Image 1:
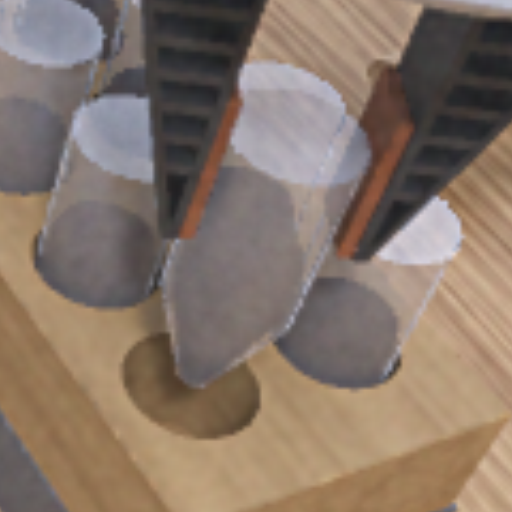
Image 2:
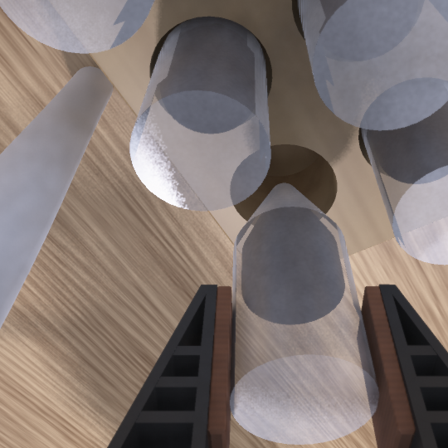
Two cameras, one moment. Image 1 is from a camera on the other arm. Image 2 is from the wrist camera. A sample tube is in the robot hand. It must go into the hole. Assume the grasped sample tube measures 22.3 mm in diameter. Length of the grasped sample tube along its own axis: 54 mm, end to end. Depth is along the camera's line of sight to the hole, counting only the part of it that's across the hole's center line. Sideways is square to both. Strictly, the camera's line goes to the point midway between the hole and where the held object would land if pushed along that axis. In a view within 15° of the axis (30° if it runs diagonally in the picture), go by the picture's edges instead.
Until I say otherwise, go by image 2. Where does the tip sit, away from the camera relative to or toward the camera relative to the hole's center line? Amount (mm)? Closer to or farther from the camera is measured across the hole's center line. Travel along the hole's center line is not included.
Toward, 0.4 mm
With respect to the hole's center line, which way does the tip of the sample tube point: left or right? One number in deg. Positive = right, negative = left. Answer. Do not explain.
0
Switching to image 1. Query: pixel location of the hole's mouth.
[191, 383]
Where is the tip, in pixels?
[193, 375]
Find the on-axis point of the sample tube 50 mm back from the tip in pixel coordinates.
[287, 155]
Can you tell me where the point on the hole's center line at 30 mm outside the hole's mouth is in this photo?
[242, 261]
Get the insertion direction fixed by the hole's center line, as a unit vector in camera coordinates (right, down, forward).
[-0.12, 0.65, 0.75]
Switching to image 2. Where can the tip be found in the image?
[283, 193]
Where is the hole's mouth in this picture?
[283, 190]
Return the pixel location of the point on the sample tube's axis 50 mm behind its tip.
[302, 380]
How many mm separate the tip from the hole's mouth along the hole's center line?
1.6 mm
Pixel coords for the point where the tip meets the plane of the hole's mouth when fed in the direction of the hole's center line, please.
[283, 189]
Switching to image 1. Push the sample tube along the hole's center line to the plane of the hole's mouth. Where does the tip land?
[190, 382]
